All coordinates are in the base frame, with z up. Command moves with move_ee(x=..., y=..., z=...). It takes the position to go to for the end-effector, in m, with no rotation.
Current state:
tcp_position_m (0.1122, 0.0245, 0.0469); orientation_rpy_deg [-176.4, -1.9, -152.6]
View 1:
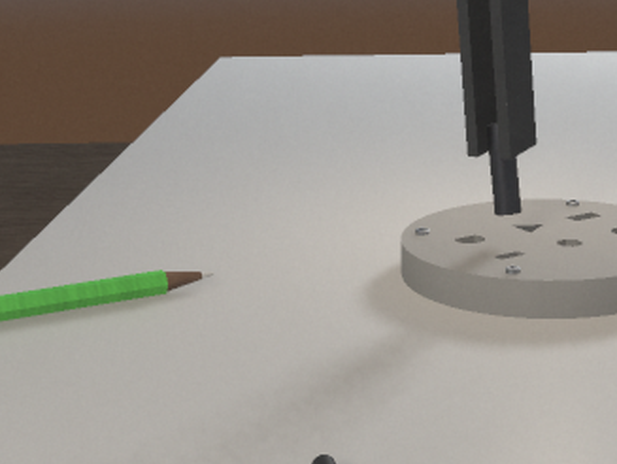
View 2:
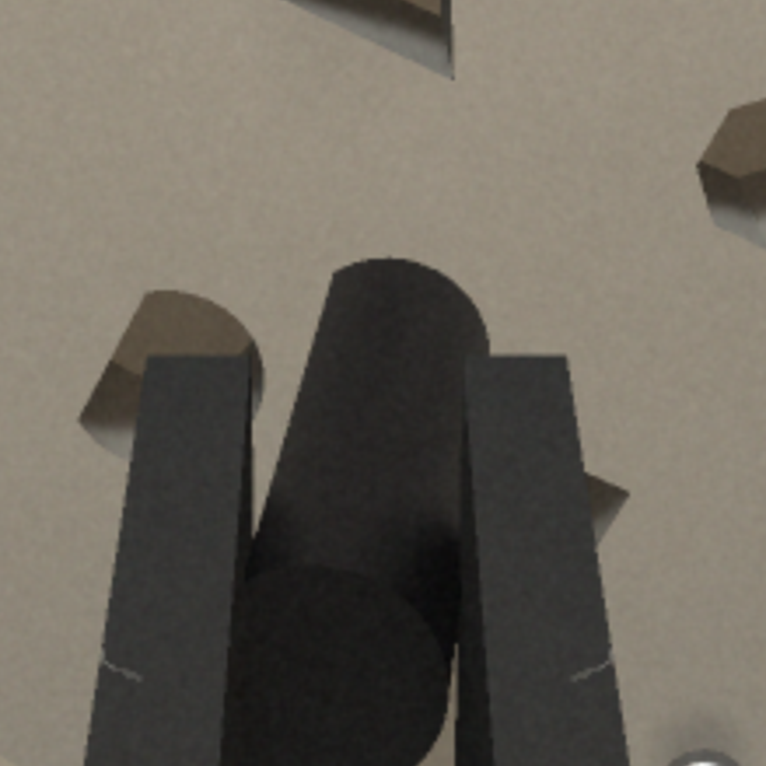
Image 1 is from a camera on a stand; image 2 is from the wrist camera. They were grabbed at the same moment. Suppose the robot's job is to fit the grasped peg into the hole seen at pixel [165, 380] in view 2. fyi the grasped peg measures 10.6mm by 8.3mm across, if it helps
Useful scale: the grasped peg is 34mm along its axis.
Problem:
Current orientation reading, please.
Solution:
[-176.4, -1.9, -152.6]

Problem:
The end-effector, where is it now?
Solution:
(0.1122, 0.0245, 0.0469)

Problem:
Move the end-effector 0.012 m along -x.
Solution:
move_ee(x=0.1002, y=0.0245, z=0.0469)

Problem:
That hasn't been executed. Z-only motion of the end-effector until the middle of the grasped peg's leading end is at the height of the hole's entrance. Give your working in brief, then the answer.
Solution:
Now at (0.1122, 0.0245, 0.0469)
Move by (0.0000, 0.0000, -0.0100)
x: 0.1122 + 0.0000 = 0.1122
y: 0.0245 + 0.0000 = 0.0245
z: 0.0469 - 0.0100 = 0.0369
Final answer: move_ee(x=0.1122, y=0.0245, z=0.0369)
